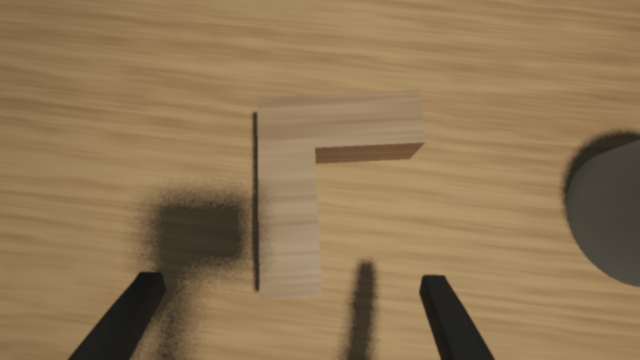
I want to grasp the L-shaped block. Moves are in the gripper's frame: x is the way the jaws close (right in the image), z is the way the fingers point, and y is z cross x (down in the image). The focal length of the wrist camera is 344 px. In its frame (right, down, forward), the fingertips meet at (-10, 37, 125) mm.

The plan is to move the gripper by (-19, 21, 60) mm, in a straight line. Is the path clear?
Yes

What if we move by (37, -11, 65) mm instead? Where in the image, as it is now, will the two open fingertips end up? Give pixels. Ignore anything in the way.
(283, 174) and (464, 176)
